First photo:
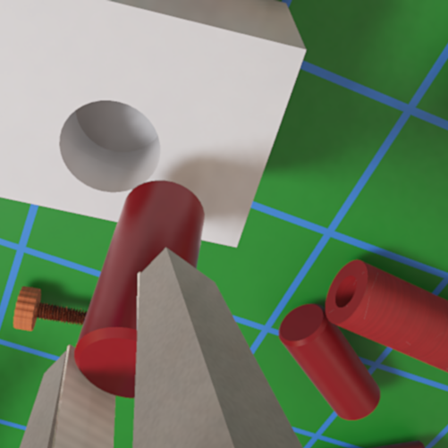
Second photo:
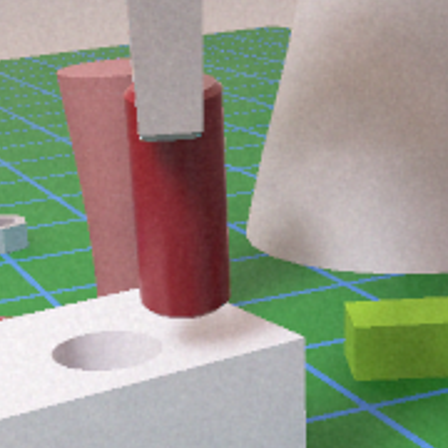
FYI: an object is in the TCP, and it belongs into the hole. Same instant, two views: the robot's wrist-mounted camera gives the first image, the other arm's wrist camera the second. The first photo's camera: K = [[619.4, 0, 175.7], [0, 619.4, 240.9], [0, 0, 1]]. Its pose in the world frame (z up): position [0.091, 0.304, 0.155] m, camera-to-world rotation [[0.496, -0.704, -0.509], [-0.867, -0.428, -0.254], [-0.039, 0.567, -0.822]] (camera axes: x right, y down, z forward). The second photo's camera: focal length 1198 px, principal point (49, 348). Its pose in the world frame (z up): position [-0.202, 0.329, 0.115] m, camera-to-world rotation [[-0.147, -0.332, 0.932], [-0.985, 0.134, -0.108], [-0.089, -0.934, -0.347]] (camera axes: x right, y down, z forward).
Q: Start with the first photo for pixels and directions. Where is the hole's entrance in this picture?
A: (109, 148)

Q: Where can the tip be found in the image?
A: (164, 211)

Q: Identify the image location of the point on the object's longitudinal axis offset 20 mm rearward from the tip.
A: (149, 270)

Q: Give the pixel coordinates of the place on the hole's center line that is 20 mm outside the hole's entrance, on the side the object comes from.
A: (97, 192)

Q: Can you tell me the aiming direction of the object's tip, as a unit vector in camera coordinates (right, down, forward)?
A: [0.13, -0.63, 0.76]

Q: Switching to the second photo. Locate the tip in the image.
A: (185, 301)

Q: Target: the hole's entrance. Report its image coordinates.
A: (106, 350)

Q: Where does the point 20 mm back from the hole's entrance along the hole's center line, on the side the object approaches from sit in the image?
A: (99, 256)

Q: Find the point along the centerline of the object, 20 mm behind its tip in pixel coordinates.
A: (180, 209)

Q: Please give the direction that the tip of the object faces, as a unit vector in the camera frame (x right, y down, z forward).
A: [0.11, 0.88, 0.47]

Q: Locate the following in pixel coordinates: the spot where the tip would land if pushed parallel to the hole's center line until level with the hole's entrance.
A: (187, 343)

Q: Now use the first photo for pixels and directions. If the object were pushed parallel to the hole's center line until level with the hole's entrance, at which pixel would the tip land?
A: (166, 190)

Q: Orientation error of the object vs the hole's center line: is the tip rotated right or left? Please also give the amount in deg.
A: 4 deg right

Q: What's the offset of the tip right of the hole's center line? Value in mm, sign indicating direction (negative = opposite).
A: 14.7

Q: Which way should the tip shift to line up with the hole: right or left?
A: left

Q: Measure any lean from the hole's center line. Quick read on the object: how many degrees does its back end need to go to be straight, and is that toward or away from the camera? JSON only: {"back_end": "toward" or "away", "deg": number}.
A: {"back_end": "toward", "deg": 6}

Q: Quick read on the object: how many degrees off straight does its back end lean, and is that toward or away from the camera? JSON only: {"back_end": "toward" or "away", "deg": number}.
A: {"back_end": "away", "deg": 6}

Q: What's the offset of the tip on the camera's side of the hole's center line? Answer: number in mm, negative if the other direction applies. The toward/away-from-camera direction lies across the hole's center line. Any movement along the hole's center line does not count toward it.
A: -8.0

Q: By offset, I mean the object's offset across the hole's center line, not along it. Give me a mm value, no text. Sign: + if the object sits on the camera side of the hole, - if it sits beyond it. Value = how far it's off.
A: -8.0
